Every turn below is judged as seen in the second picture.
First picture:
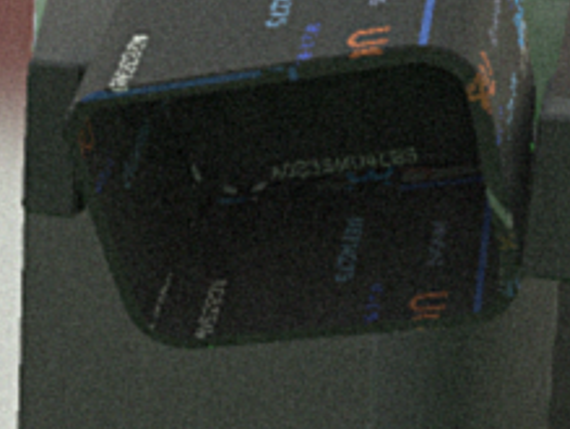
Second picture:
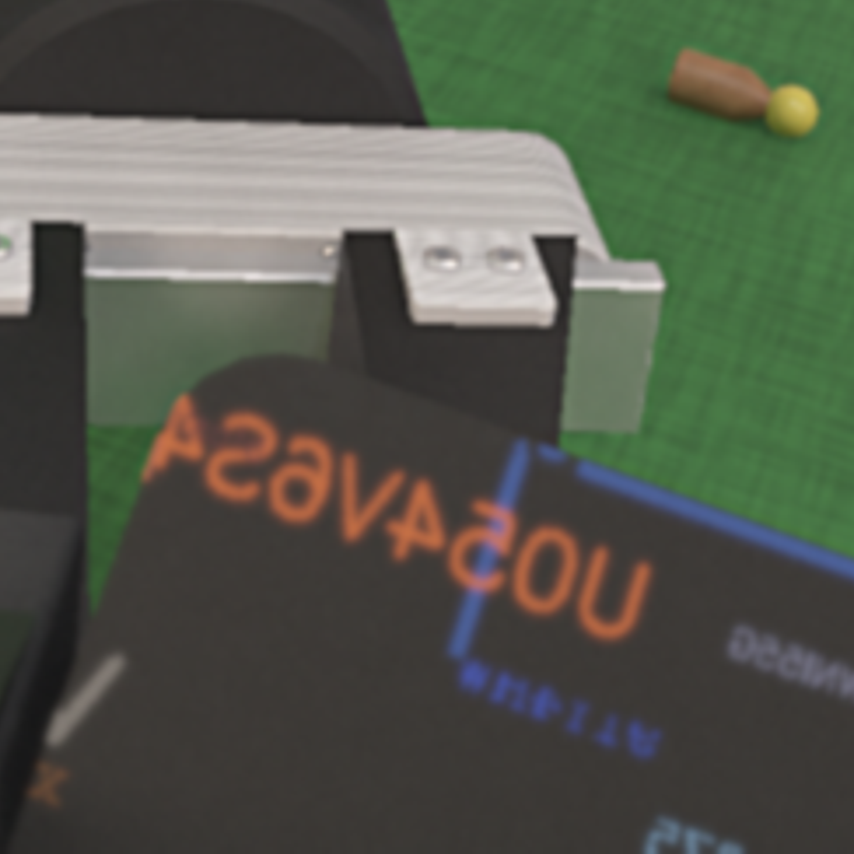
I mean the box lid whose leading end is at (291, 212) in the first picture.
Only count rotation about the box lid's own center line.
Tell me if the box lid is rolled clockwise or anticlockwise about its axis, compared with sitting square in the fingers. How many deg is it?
Clockwise, 14.2 deg
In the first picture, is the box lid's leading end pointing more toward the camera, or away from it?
Toward
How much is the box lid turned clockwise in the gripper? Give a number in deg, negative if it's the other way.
14.2
